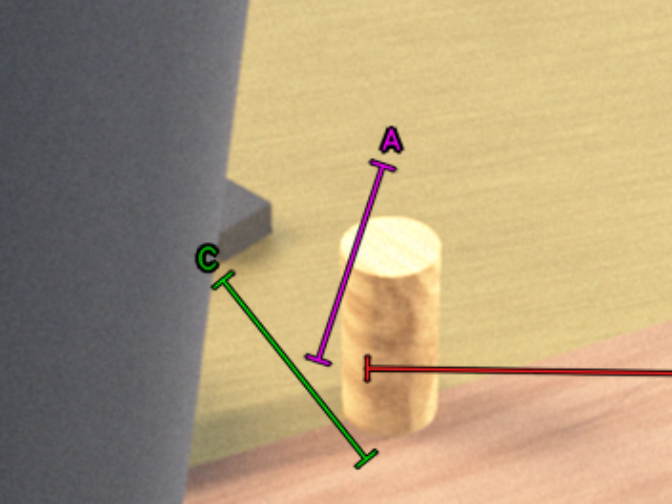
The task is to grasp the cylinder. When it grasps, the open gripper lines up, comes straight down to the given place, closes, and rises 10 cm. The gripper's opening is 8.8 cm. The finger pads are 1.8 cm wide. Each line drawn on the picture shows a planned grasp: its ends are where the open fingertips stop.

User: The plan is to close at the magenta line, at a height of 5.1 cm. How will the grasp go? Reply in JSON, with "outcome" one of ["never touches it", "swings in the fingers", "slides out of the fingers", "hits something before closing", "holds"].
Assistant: {"outcome": "holds"}
